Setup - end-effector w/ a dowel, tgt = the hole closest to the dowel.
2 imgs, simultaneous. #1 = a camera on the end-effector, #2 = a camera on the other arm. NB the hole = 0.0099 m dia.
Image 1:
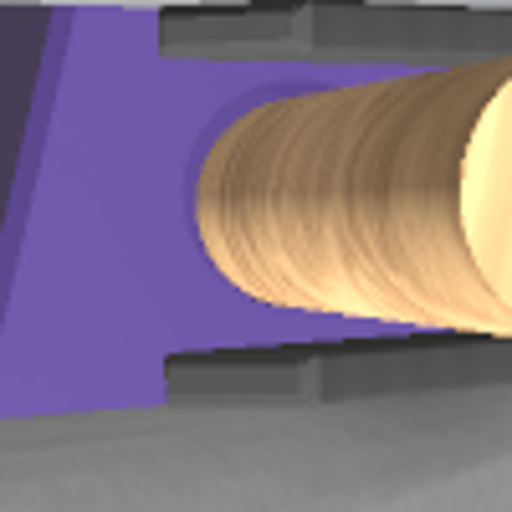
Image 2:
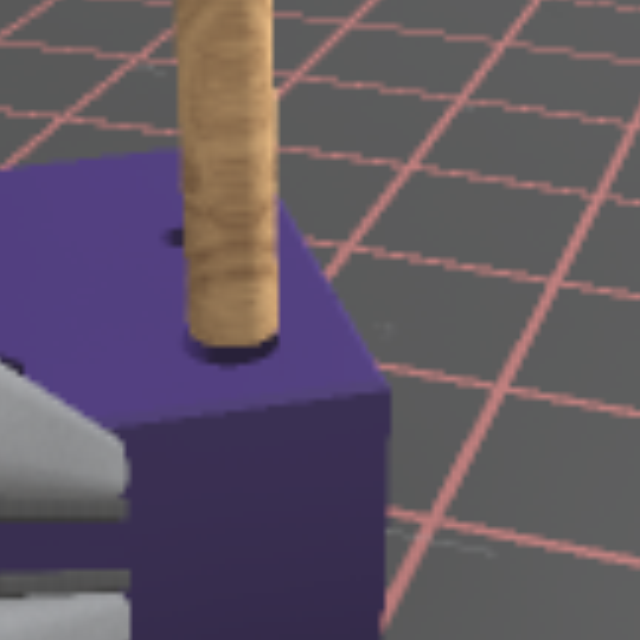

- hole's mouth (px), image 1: (298, 193)
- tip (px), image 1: (302, 202)
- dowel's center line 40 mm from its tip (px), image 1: (484, 197)
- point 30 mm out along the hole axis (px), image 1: (423, 195)
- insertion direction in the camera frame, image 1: [-0.32, 0.03, 0.95]
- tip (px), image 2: (233, 324)
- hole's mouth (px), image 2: (229, 341)
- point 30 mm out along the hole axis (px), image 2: (223, 64)
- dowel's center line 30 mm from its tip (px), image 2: (224, 46)
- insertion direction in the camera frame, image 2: [0.00, 0.82, 0.57]
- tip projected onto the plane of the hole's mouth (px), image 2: (233, 340)
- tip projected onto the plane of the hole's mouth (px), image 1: (295, 202)

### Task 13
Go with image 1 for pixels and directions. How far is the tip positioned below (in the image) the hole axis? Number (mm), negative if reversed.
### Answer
0.4

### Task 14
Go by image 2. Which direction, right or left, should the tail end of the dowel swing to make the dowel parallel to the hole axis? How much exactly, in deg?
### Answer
0 degrees
